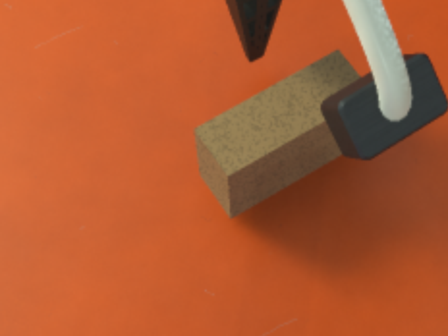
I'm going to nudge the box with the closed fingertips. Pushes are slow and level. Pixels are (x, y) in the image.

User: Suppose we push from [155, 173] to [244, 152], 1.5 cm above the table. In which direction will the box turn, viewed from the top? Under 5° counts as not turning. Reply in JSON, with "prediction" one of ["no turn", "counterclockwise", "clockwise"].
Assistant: {"prediction": "no turn"}
